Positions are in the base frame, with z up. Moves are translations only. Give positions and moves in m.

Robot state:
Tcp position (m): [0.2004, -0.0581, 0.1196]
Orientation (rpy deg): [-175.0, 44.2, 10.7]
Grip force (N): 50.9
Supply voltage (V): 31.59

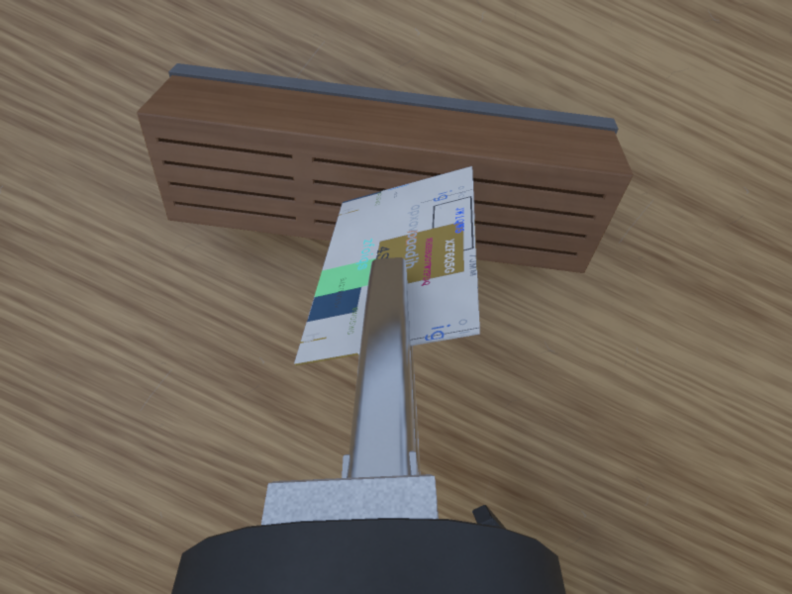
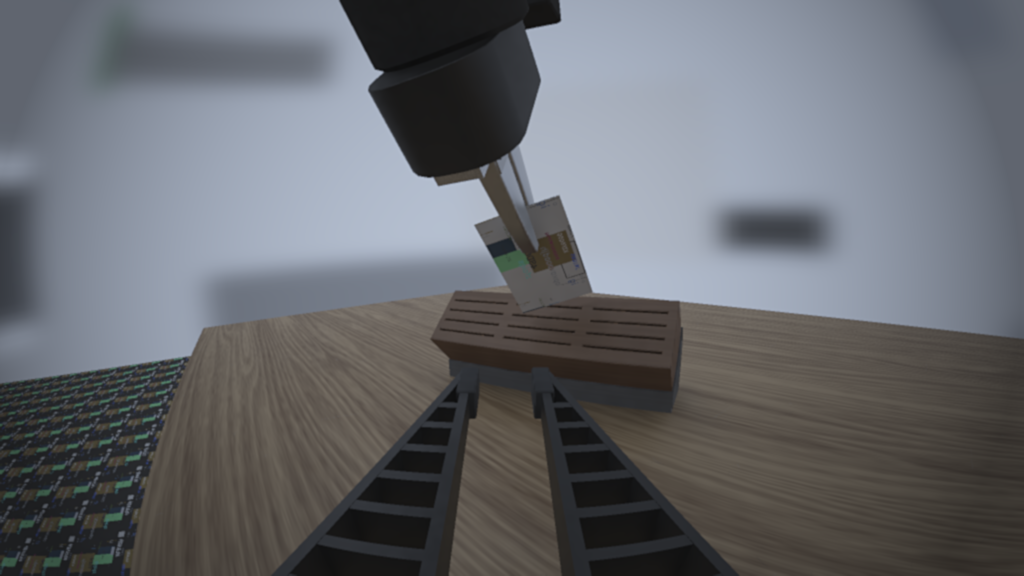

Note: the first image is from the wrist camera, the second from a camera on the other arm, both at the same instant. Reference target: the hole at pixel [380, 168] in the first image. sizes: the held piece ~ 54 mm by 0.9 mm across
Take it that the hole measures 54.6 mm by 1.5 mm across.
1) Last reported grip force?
50.9 N
